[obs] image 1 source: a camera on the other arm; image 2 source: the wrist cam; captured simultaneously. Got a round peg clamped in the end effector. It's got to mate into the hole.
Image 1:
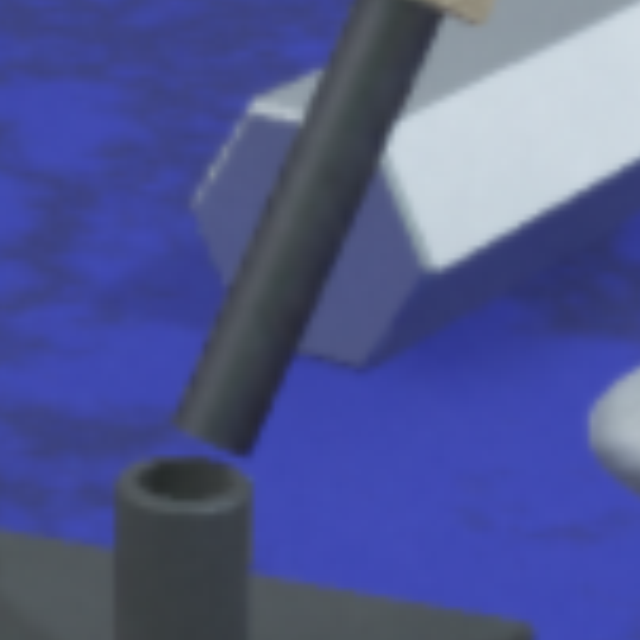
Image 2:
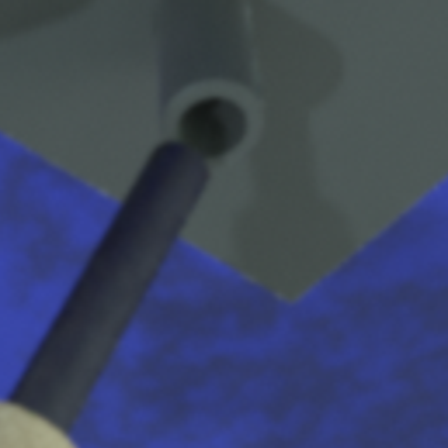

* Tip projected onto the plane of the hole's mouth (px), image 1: (209, 459)
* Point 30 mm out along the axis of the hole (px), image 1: (192, 106)
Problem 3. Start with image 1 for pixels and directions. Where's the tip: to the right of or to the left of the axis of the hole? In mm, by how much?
1.9 mm right
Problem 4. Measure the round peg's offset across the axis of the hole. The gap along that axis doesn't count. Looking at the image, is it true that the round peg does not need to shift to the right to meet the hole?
Yes
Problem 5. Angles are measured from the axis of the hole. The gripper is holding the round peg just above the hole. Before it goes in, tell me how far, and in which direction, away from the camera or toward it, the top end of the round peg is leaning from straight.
15 degrees, away from the camera
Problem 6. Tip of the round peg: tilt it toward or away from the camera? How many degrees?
Away, 15°
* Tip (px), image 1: (210, 439)
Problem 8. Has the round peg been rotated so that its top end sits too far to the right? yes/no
yes
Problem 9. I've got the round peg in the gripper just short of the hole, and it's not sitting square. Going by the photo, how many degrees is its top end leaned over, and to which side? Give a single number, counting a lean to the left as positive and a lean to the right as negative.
-22°
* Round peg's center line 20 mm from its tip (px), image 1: (312, 205)
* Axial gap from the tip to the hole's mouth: 1.7 mm
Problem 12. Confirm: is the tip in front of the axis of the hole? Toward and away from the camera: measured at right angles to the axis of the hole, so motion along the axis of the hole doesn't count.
No
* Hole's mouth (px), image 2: (211, 128)
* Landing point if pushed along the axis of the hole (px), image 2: (179, 157)
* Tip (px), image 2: (179, 167)
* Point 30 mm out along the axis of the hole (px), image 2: (232, 342)
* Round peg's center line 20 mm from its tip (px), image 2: (101, 305)
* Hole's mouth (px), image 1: (184, 480)
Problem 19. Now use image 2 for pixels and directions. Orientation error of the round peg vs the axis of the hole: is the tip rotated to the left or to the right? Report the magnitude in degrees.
26° right
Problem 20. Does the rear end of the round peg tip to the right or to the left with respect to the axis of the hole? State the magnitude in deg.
26° left
